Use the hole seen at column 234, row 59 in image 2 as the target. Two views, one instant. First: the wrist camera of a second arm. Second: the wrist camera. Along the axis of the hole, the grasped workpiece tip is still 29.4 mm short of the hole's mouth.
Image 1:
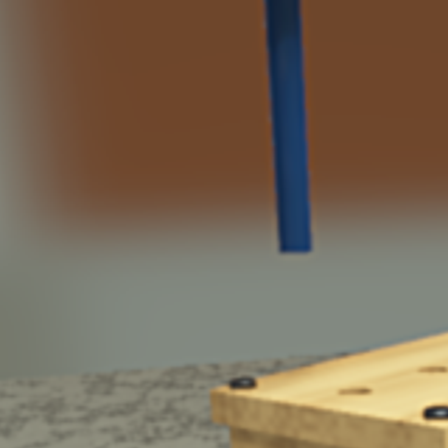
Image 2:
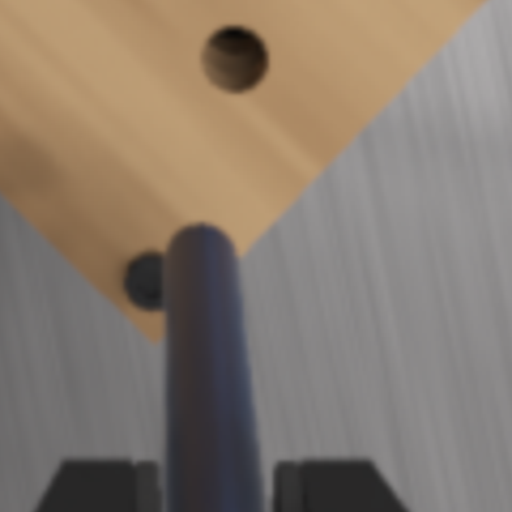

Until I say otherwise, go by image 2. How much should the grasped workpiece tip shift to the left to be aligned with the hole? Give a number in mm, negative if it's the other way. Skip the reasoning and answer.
-3.7

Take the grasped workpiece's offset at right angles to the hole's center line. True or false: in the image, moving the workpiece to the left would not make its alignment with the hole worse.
False

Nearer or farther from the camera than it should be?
farther

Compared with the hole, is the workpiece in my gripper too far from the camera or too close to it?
It's too far from the camera.
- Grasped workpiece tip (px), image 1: (295, 251)
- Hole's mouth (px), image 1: (354, 391)
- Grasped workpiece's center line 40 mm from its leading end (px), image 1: (284, 34)
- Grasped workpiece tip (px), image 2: (201, 259)
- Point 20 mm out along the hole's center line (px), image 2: (237, 112)
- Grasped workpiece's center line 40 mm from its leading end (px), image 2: (214, 476)
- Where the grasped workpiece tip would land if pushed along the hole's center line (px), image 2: (203, 159)
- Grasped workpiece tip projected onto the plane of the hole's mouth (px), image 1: (302, 390)

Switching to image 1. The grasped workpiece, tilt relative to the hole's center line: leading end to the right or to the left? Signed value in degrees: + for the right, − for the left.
0
